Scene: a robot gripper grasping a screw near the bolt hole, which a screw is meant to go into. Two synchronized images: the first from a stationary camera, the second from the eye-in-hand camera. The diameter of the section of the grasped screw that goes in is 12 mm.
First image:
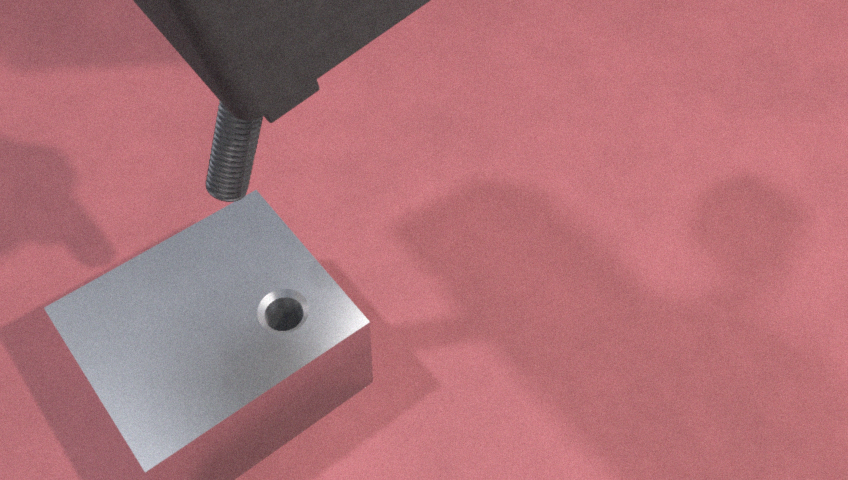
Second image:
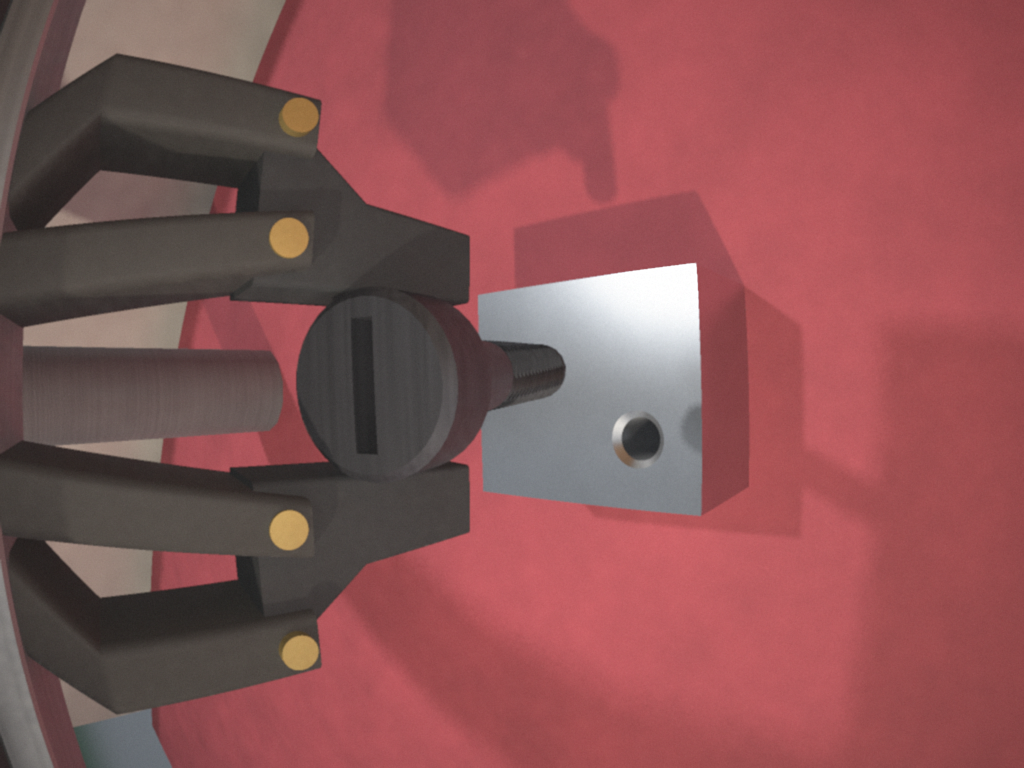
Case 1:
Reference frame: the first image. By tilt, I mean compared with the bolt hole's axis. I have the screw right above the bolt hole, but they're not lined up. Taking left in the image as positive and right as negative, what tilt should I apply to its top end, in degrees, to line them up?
18.6°
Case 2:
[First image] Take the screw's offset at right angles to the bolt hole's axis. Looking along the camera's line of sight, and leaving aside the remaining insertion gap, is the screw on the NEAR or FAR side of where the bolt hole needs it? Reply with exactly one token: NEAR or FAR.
FAR
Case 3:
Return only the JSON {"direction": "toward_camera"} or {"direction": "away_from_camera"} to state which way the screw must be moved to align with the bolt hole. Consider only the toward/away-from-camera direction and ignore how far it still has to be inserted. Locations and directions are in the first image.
{"direction": "toward_camera"}
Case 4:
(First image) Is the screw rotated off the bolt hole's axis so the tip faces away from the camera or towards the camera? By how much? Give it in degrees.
4.8 degrees towards
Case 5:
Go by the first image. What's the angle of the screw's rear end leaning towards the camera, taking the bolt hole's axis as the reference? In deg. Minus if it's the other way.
-4.8
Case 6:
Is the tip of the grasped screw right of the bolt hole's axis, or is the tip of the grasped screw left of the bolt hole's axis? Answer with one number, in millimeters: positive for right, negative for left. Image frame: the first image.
-7
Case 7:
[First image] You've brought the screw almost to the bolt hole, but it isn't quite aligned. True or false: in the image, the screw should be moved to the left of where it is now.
False
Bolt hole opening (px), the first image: (283, 310)
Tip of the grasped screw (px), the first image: (226, 188)
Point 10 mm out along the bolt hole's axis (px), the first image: (279, 294)
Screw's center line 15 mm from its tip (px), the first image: (233, 148)
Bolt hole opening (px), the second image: (637, 439)
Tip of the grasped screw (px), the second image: (540, 370)
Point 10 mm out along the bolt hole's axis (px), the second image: (620, 443)
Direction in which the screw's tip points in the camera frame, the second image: [0.35, -0.05, 0.94]
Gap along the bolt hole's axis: 44 mm
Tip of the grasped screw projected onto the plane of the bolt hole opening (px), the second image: (634, 371)
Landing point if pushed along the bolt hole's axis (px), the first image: (249, 271)
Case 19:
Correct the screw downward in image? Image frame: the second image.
Yes
